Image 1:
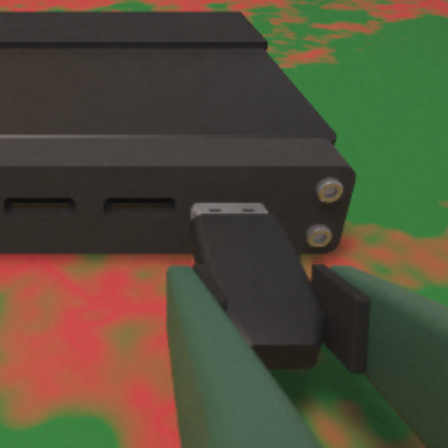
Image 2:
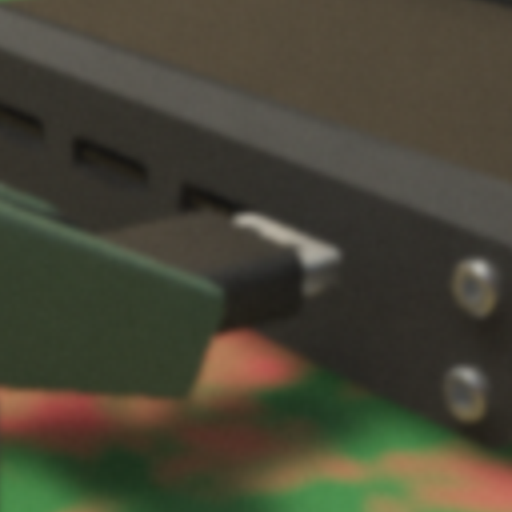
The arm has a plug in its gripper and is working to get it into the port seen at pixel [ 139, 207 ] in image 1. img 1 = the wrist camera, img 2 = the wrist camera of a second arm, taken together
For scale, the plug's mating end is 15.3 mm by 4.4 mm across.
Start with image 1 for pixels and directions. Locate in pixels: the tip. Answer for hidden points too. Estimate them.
(227, 211)

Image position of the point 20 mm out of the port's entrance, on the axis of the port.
(146, 266)

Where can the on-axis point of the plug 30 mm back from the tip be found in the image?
(264, 315)

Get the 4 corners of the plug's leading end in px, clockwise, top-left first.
(191, 202), (265, 202), (262, 220), (189, 220)

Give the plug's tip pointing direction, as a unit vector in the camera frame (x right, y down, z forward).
[0.00, -0.48, 0.88]

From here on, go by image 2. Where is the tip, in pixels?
(293, 250)

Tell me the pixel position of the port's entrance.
(221, 216)

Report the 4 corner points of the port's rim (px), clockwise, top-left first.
(179, 178), (267, 215), (265, 255), (177, 216)

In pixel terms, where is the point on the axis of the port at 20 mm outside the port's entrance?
(91, 247)

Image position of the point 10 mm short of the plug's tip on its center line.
(226, 267)

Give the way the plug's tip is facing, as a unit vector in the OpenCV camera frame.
[0.81, -0.13, 0.57]

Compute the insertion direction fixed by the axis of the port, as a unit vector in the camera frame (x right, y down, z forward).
[0.81, -0.13, 0.57]

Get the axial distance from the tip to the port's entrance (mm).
5 mm

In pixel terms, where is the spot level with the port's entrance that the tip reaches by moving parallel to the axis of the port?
(327, 241)

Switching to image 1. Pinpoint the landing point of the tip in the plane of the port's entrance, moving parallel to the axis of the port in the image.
(222, 197)
